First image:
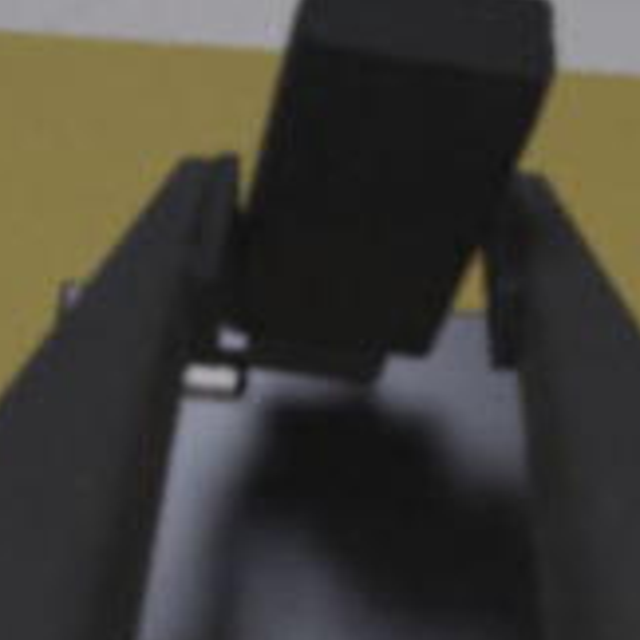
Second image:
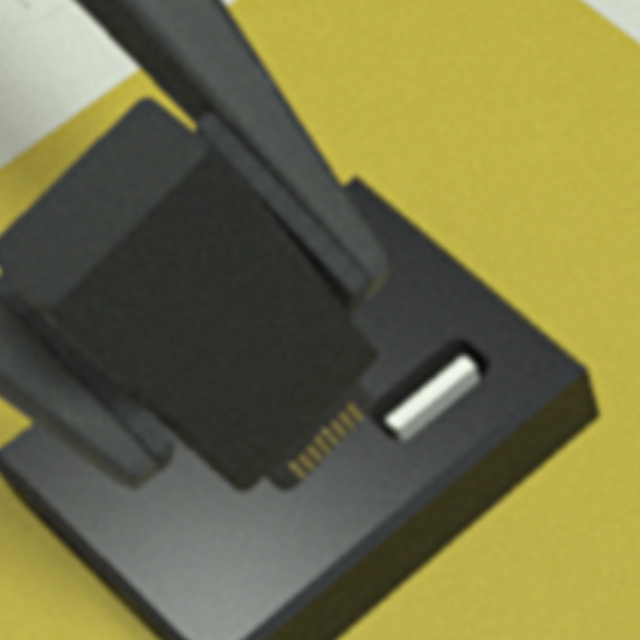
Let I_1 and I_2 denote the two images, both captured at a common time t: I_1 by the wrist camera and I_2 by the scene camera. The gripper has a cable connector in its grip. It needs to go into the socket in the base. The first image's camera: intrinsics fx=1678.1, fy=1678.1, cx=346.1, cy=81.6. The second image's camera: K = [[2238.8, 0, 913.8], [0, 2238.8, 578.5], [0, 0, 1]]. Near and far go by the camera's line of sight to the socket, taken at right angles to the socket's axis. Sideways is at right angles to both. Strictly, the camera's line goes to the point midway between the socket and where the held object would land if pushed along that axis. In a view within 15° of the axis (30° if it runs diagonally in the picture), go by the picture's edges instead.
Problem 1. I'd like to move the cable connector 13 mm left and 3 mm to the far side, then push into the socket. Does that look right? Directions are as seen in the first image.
No. Swing the cable connector's tail end 10° left, pivoting on its tip. Then make that move, and push it straight in.
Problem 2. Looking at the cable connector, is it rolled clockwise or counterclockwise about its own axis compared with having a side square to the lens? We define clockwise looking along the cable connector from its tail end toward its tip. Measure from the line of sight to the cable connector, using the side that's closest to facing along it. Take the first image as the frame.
counterclockwise
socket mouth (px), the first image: (180, 370)
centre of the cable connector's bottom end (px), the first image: (313, 352)
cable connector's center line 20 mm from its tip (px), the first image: (354, 238)
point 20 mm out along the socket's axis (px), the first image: (166, 267)
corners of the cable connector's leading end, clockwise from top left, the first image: (246, 317), (382, 335), (380, 388), (241, 370)
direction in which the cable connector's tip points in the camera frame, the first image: [-0.19, 0.62, 0.76]
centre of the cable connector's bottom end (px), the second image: (315, 433)
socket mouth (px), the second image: (429, 388)
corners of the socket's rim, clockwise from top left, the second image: (360, 412), (459, 332), (497, 365), (398, 446)
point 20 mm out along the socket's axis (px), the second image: (386, 278)
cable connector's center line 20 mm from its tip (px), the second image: (239, 351)
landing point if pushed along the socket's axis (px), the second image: (331, 465)
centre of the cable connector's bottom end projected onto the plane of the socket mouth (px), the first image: (313, 383)
